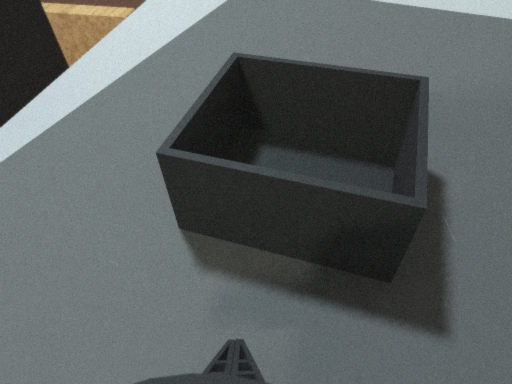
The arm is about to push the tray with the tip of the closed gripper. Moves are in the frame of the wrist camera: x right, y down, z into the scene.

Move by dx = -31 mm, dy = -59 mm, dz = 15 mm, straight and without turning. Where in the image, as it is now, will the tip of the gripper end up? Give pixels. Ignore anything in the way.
(158, 182)

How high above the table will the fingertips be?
45 mm

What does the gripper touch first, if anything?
Nothing

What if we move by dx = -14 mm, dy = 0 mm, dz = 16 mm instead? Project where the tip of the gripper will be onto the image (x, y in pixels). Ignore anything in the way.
(202, 330)
